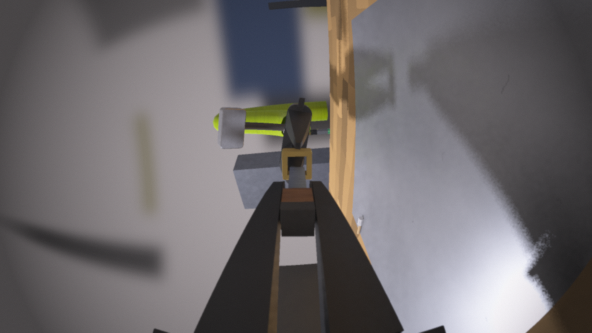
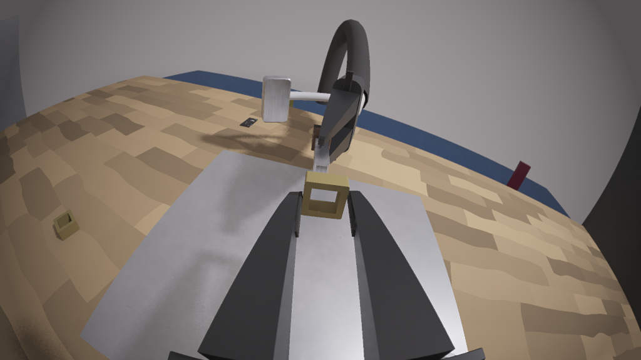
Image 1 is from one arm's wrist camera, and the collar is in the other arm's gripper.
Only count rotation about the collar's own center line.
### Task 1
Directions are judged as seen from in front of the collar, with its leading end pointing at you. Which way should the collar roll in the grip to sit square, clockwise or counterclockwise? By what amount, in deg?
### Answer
Clockwise, 9.7 degrees

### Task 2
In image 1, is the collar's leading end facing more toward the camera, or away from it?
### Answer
Toward

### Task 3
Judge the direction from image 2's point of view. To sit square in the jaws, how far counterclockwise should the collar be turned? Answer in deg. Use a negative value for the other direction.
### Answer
9.7

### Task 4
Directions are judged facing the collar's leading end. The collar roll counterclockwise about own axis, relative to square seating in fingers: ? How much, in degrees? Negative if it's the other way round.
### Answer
9.7
